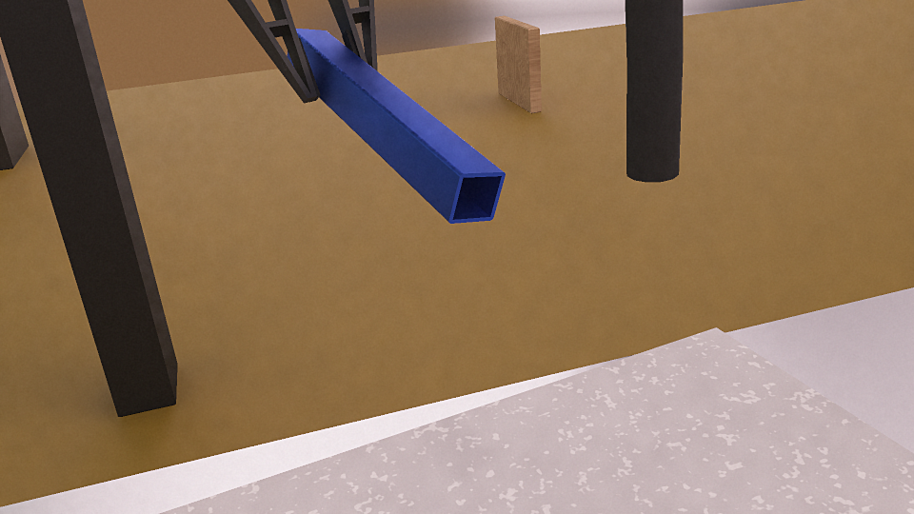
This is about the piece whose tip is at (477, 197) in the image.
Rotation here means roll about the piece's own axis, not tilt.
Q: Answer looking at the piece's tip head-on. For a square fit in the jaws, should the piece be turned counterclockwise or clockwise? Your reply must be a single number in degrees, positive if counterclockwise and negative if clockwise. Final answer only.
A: 12
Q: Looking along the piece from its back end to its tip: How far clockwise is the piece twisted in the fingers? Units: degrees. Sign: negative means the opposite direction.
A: -12
